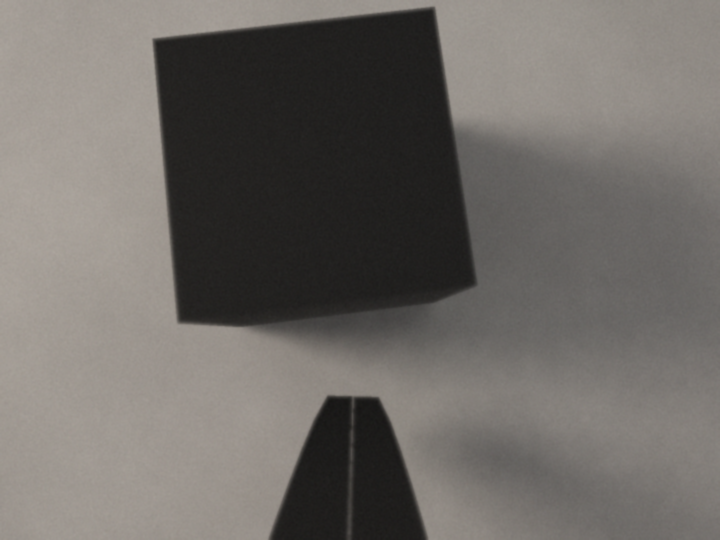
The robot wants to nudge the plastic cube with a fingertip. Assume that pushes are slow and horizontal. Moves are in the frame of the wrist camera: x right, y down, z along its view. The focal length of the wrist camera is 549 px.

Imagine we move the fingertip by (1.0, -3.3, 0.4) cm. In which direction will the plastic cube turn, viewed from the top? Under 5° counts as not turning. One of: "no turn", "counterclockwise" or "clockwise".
counterclockwise

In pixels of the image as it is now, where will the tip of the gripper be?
(397, 270)

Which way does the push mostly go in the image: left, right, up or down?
up

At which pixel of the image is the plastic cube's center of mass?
(320, 195)

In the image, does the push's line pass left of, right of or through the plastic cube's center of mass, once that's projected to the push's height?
Right of it
